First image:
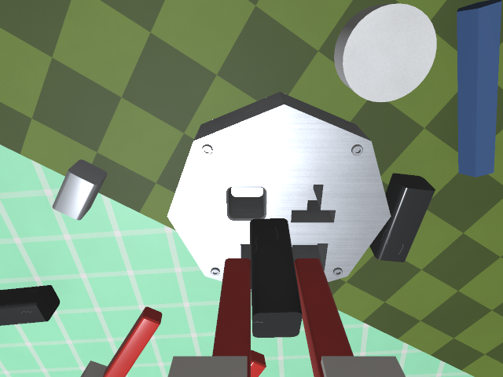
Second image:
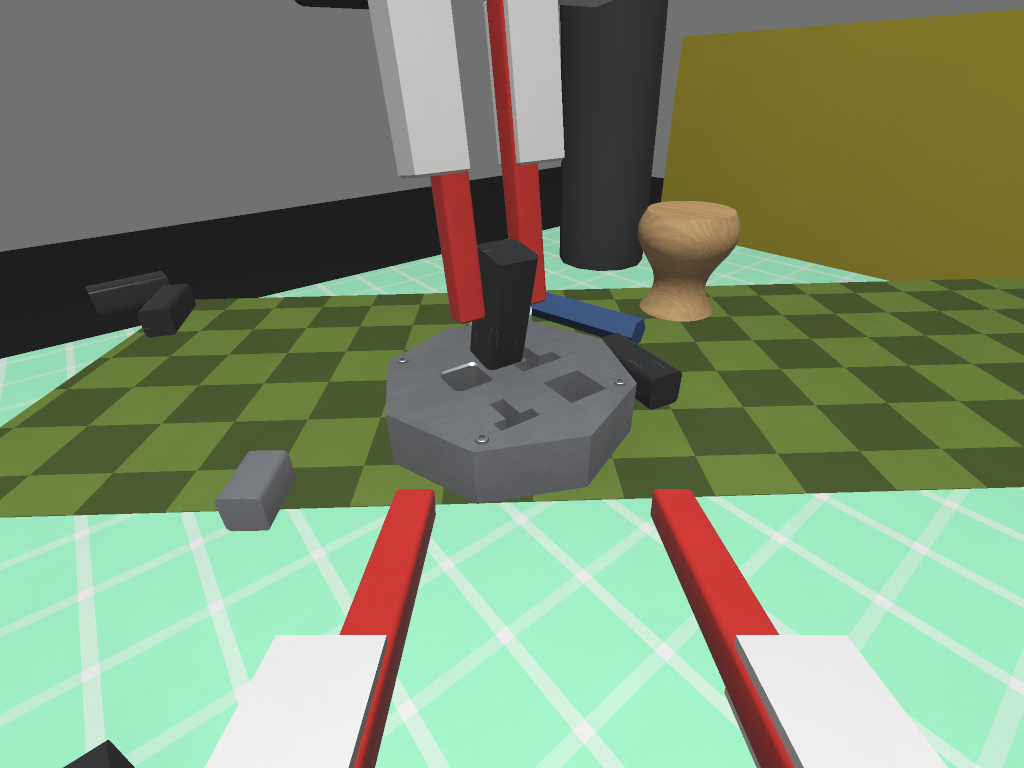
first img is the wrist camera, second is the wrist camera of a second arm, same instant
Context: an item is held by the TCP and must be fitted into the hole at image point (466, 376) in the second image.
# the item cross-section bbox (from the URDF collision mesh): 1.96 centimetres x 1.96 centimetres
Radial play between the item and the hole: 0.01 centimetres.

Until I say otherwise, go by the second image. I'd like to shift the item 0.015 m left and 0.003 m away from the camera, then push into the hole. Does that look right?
No. Tilt the item's rear end 7° left and 9° away from the camera, pivoting on its leading end. Then make that move, and guide it straight in.
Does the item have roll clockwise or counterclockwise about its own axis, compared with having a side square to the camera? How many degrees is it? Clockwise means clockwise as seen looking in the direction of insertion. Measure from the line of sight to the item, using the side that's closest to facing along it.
Counterclockwise, 36°
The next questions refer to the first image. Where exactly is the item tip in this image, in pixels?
(268, 231)
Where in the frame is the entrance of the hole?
(246, 204)
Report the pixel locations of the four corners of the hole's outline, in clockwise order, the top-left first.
(227, 188), (265, 188), (264, 219), (228, 219)
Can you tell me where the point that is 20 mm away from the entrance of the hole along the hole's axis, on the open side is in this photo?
(246, 224)
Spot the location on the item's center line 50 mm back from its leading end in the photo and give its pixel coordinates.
(276, 321)
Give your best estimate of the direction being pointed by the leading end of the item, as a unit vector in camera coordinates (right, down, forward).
[-0.03, -0.63, 0.77]
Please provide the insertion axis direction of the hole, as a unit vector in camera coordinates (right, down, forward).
[0.00, -0.47, 0.88]
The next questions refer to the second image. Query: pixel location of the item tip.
(496, 354)
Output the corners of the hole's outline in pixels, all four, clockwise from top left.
(438, 373), (474, 362), (494, 378), (458, 391)
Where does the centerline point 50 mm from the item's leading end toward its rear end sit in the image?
(507, 255)
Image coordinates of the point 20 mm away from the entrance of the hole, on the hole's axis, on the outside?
(463, 339)
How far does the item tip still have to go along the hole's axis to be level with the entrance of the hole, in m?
0.013 m
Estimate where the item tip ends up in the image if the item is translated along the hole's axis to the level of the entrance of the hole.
(497, 377)
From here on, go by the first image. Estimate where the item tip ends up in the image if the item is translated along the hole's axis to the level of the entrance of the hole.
(267, 218)
